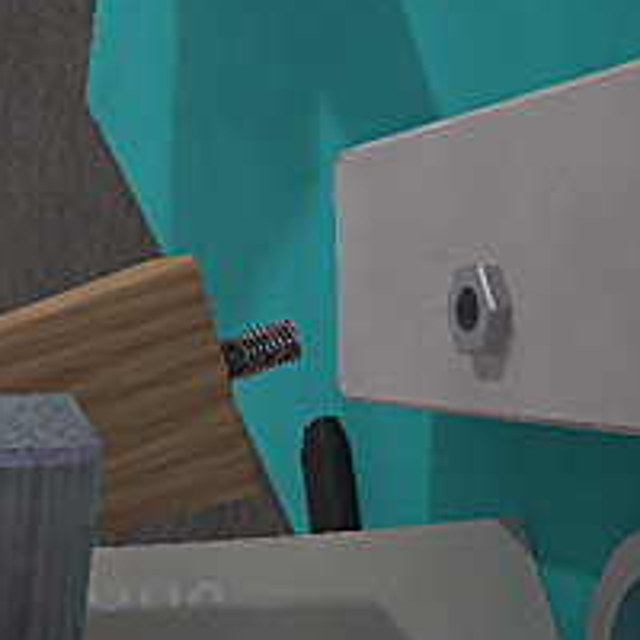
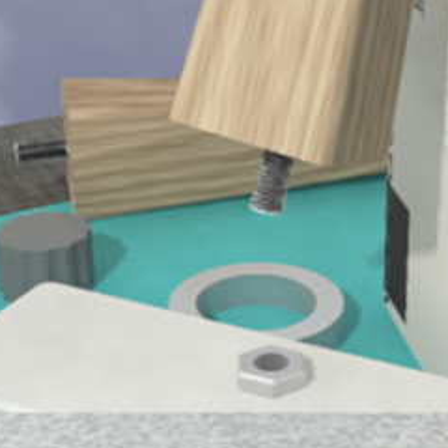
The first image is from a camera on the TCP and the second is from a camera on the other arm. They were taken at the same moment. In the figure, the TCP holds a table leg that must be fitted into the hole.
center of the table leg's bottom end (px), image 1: (294, 338)
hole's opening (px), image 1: (467, 309)
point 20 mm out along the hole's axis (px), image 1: (342, 314)
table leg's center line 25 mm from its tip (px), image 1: (115, 396)
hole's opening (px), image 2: (271, 362)
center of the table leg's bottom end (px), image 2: (265, 210)
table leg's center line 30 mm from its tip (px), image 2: (303, 42)
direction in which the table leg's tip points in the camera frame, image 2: [-0.22, 0.96, 0.19]
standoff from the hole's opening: 28.3 mm
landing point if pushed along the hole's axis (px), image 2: (267, 351)
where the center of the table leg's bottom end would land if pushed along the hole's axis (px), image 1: (476, 331)
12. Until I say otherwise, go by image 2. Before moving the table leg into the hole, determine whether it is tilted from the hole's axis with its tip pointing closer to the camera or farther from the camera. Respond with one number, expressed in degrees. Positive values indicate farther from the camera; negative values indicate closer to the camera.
-11.6
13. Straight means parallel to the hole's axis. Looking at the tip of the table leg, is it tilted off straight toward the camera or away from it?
Toward
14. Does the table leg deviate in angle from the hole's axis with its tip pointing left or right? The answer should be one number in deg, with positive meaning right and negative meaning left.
-12.7
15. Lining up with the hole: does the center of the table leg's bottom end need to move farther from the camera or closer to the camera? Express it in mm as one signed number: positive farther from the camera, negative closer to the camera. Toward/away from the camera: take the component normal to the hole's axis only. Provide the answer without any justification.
-3.8
